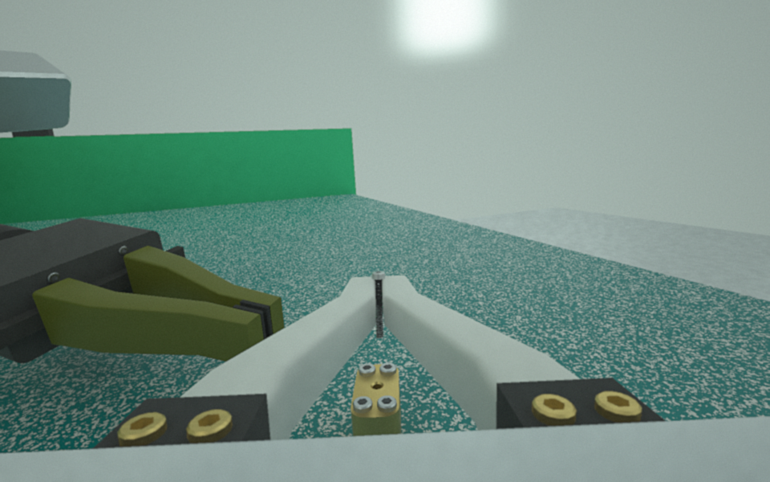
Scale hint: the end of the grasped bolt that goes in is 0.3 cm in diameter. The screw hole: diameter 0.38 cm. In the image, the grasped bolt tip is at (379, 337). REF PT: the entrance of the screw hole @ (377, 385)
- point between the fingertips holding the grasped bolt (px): (378, 290)
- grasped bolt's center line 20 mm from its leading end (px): (378, 282)
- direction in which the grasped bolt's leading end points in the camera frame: [0.02, 0.99, 0.11]
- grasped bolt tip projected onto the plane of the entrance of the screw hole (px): (383, 392)
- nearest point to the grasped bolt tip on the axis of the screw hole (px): (373, 332)

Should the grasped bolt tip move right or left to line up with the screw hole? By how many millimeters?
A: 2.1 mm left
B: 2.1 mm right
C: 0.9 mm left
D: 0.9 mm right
A

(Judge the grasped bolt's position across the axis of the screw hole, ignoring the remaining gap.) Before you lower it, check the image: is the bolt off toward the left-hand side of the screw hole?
No

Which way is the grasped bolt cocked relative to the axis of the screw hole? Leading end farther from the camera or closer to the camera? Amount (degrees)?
closer, 6 deg

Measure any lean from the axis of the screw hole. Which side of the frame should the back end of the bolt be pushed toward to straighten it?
Left

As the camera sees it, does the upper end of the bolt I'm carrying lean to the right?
Yes

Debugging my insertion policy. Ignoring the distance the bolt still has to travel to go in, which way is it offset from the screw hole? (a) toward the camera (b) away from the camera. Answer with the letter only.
a
